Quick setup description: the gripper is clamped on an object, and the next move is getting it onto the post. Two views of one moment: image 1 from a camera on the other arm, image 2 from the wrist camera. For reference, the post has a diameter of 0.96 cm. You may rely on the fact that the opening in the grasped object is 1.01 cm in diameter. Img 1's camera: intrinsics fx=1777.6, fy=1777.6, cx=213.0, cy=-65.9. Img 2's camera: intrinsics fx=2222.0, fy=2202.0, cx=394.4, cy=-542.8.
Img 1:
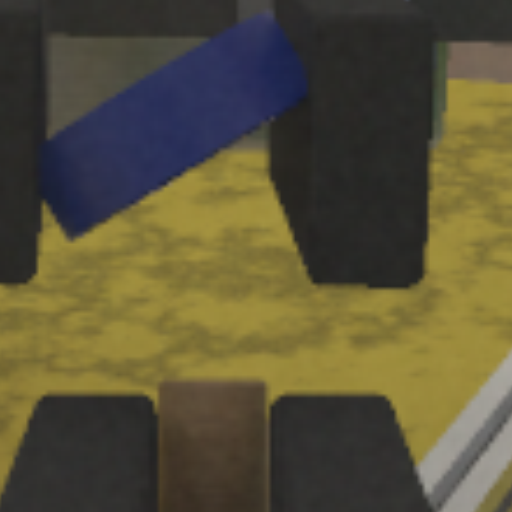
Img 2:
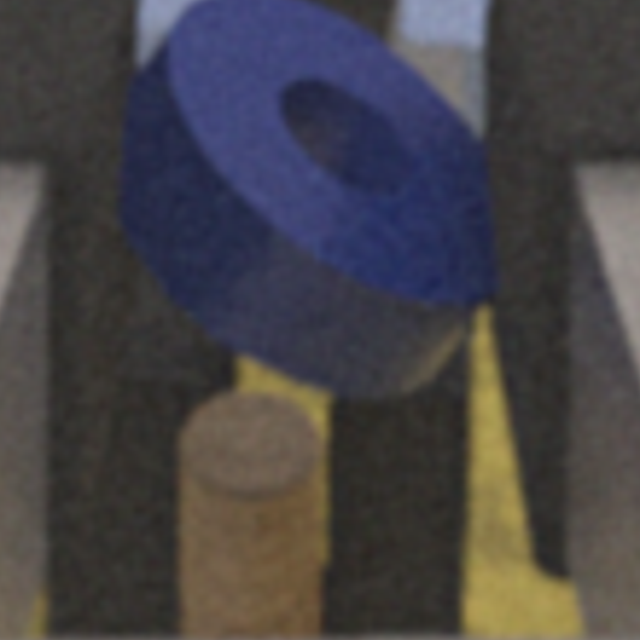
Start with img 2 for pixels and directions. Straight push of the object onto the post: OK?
No. Swing the object's back end 32° left and 3° closer to the camera, pivoting on its leading end. Shift the object 1.6 mm left and 0.6 mm farther from the camera. Then slide it straight on.
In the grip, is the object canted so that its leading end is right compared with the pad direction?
no
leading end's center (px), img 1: [195, 167]
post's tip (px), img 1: [213, 378]
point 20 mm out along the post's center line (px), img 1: [213, 149]
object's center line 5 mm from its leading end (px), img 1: [166, 119]
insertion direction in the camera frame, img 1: [0.00, 0.97, -0.24]
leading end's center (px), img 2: [275, 230]
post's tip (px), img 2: [251, 439]
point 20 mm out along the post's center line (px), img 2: [251, 205]
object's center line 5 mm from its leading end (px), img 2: [317, 175]
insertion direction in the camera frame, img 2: [-0.03, 0.92, 0.38]
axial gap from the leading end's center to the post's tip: 18.4 mm
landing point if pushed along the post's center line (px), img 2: [274, 445]
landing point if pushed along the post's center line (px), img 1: [194, 378]
